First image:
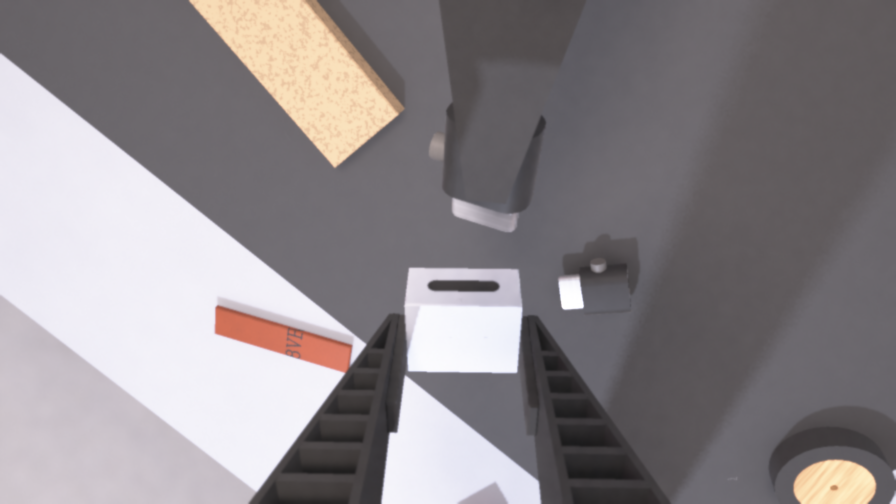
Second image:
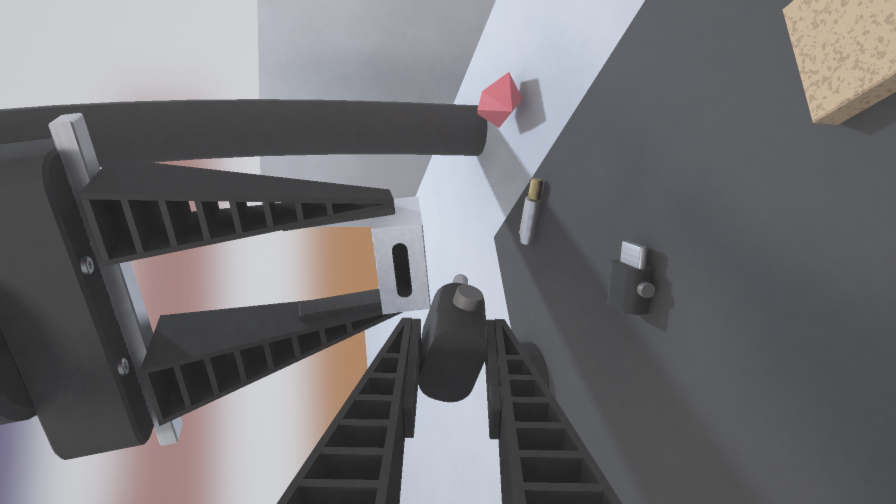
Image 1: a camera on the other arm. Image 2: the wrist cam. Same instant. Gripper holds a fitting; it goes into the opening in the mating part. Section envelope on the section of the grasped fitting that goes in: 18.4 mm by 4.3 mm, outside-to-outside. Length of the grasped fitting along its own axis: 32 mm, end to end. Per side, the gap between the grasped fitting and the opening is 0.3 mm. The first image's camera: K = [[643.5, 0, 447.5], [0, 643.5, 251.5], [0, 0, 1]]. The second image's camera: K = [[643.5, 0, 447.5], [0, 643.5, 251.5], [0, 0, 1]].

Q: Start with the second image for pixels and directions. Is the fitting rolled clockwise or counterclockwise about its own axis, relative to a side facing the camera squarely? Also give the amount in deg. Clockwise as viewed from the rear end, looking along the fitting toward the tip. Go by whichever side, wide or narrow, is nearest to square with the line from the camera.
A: Clockwise, 17 degrees
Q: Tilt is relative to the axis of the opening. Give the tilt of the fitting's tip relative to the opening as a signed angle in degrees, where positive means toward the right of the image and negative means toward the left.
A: +7°
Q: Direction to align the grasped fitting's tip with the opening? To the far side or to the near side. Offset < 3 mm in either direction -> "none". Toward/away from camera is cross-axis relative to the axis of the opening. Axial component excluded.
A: Near side
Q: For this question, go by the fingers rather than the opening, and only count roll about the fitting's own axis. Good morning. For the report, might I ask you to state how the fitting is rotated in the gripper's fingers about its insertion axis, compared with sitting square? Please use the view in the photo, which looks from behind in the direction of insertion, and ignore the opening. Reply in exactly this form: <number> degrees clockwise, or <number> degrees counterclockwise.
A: 17 degrees clockwise
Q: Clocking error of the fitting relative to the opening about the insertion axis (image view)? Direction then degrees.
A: CW 22 deg
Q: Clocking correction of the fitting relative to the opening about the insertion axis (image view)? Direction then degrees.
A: CCW 22 deg
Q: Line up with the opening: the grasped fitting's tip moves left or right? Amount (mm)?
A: Left, 14.1 mm
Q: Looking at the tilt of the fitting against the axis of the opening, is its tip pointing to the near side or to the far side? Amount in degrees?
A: Near side, 3 degrees
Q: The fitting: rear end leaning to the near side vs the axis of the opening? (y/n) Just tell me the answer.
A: No
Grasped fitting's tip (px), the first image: [483, 219]
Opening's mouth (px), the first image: [463, 285]
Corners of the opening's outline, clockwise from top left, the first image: [428, 279], [499, 280], [499, 292], [427, 291]
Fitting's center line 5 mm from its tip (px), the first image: [485, 205]
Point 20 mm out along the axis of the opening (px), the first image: [464, 221]
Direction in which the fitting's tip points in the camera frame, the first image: [-0.05, 0.73, 0.68]
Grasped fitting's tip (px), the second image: [453, 298]
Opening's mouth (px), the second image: [402, 270]
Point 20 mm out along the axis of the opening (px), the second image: [404, 303]
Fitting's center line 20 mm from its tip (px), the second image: [452, 339]
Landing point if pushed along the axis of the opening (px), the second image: [449, 280]
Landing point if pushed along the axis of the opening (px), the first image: [482, 253]
